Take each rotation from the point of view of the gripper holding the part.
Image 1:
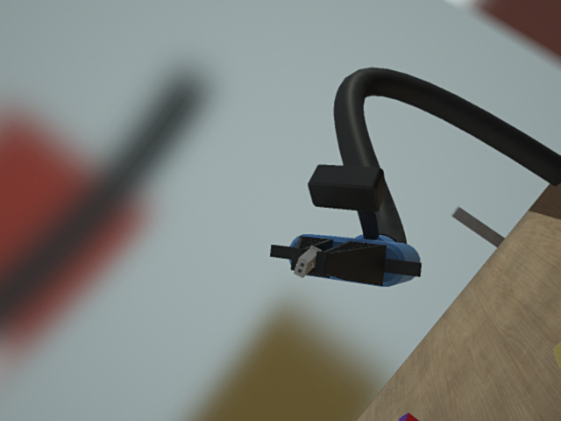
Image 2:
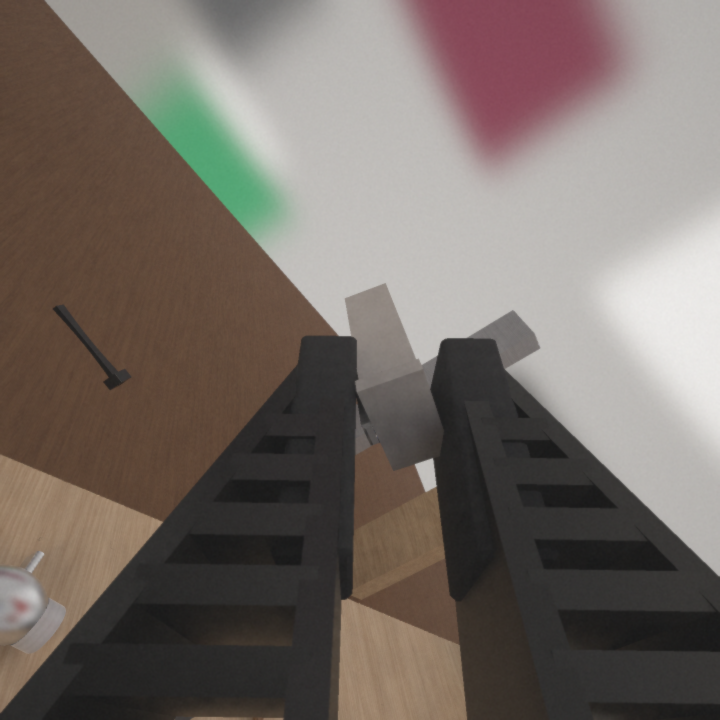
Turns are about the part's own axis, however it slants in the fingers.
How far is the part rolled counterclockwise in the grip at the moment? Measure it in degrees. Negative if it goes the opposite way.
+21
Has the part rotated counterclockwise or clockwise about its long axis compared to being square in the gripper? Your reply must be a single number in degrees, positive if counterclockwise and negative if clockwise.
+21
